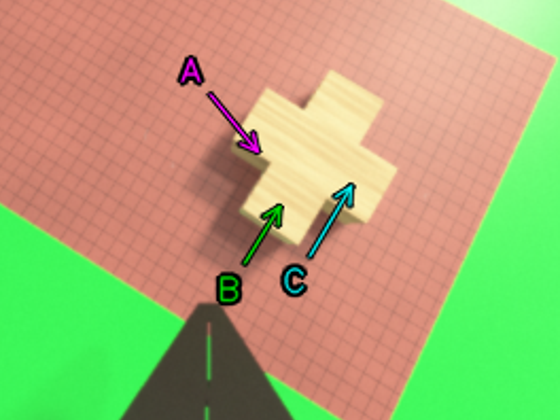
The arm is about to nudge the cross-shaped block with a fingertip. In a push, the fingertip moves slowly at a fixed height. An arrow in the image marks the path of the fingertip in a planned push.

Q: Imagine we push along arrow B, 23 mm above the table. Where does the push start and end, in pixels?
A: From (244, 263) to (279, 206)

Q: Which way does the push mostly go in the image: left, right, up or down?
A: up

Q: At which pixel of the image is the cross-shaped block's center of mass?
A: (307, 159)

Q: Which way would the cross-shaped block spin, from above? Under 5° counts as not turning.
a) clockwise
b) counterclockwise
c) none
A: c
